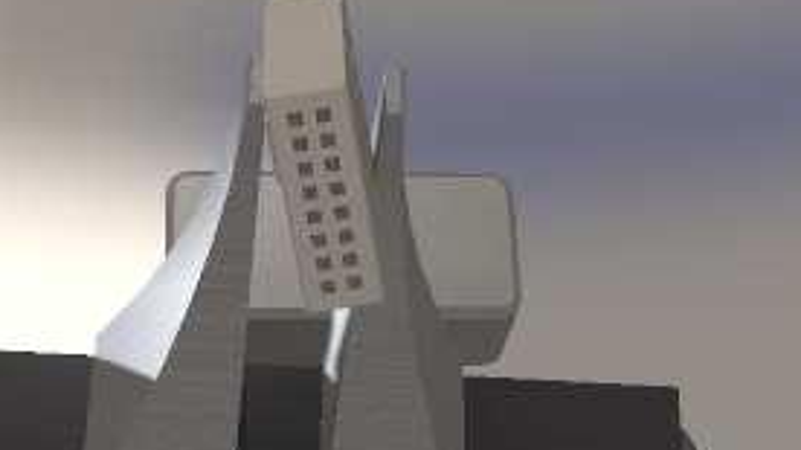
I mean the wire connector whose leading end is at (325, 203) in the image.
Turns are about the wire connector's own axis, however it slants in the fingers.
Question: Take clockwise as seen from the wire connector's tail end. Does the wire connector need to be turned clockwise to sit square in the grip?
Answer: No

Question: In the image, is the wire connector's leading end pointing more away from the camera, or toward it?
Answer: Toward

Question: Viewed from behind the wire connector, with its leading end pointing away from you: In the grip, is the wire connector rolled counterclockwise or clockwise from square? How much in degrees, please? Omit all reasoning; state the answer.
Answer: 14 deg clockwise

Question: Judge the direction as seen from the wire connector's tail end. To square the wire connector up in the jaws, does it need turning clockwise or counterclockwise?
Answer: Counterclockwise
